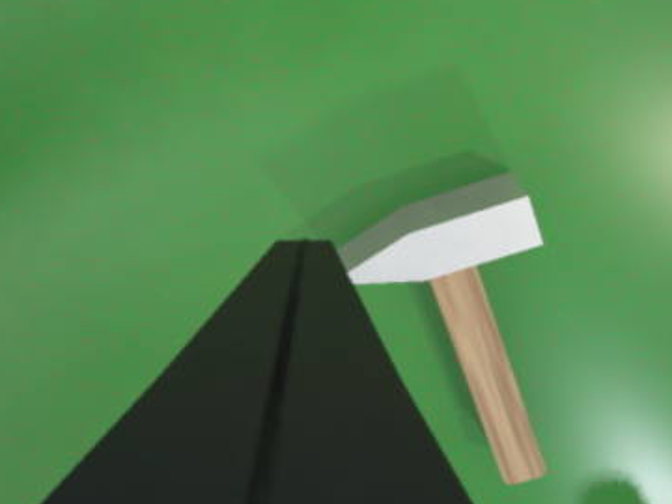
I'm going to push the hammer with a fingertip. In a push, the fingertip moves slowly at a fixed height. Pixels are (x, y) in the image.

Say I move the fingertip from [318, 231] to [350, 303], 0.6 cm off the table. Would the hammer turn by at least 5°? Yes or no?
Yes
